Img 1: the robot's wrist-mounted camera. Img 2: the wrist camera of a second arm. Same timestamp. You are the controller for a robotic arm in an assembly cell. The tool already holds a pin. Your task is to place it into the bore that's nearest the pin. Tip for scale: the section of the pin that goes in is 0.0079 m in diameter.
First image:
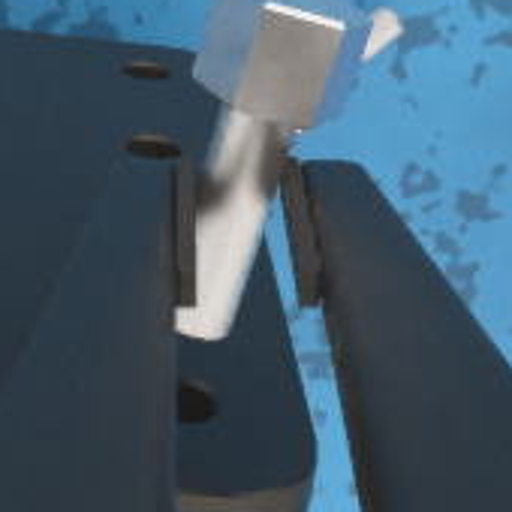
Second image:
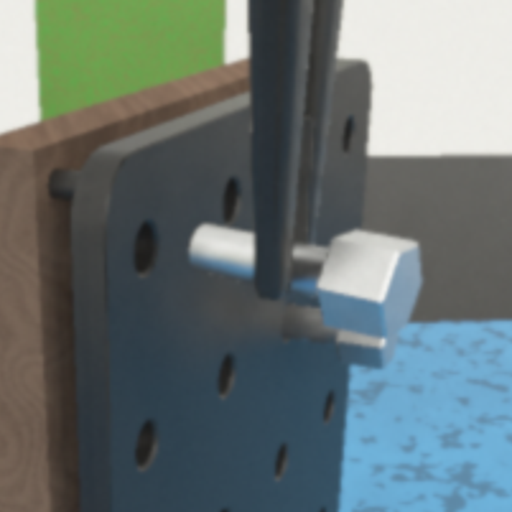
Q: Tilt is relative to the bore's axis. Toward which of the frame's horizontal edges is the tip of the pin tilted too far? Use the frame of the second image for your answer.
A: Toward the top edge
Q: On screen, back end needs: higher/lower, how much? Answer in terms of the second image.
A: Higher, 4°
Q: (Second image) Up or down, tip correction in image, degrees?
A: Down 4°
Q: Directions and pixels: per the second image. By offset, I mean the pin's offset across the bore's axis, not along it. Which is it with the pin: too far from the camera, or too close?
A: Too close to the camera, 0.7 mm.
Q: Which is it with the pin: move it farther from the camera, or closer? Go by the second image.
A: Move it farther from the camera, 0.7 mm.
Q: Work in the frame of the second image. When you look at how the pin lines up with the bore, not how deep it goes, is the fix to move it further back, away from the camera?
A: Yes
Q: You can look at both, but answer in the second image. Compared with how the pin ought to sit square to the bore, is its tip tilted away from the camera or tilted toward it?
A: Away from the camera
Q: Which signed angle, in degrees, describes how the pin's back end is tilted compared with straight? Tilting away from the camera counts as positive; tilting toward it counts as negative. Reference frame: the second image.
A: -8°
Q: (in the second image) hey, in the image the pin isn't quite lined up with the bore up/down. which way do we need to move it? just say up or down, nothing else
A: down
